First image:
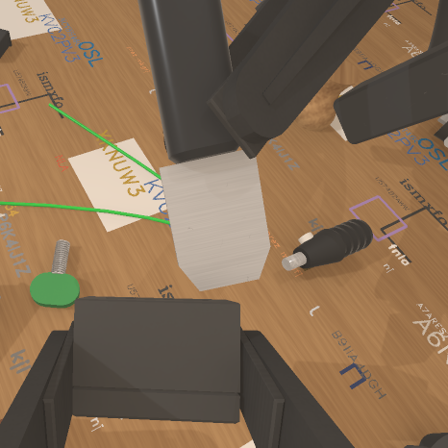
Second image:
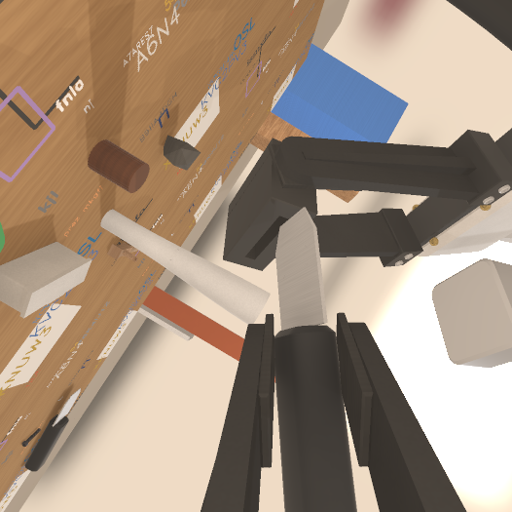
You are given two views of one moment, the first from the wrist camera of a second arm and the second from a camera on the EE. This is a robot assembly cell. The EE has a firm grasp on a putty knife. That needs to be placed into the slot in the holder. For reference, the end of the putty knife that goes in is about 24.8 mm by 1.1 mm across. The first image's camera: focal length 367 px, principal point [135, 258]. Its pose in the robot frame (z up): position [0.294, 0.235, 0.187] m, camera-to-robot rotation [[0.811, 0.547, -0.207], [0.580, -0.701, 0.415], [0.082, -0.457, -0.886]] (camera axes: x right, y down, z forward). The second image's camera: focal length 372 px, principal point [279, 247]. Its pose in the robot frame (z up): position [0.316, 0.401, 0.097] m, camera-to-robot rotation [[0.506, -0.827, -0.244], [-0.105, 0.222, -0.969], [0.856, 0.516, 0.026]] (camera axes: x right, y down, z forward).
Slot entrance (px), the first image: [156, 299]
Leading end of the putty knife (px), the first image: [229, 285]
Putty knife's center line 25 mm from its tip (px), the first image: [212, 192]
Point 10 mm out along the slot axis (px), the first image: [157, 262]
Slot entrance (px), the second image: [266, 239]
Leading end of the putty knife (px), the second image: [291, 217]
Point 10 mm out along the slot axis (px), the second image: [265, 263]
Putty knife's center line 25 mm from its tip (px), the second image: [299, 297]
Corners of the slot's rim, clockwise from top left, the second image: [279, 215], [290, 219], [254, 259], [244, 256]
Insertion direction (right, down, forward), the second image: [0.01, -0.82, 0.57]
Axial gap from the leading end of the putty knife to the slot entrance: 4.2 mm
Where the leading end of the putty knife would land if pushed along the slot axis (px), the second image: [291, 207]
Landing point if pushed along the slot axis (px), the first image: [229, 300]

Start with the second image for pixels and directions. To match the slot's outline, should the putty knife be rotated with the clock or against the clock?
with

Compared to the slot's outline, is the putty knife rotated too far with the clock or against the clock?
against

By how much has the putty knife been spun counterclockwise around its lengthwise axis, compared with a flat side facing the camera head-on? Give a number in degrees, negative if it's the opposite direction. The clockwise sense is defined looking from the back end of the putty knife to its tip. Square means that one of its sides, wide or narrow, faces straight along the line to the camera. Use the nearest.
-29

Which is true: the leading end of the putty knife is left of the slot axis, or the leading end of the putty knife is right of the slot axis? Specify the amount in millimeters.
8.5 mm right

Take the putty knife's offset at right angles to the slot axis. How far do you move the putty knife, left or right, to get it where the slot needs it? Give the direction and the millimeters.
8.5 mm left

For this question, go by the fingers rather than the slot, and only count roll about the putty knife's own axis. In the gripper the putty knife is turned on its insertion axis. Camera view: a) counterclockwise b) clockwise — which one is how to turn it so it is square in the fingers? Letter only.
a

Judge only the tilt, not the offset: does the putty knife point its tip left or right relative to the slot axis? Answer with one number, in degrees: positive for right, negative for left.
-5

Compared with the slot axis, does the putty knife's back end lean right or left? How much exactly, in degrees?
5 degrees right

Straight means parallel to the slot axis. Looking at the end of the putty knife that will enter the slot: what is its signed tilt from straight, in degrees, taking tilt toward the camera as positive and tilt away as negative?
17°

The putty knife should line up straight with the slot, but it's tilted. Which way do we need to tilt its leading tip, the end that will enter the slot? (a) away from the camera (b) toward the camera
a

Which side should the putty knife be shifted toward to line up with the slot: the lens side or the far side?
the far side
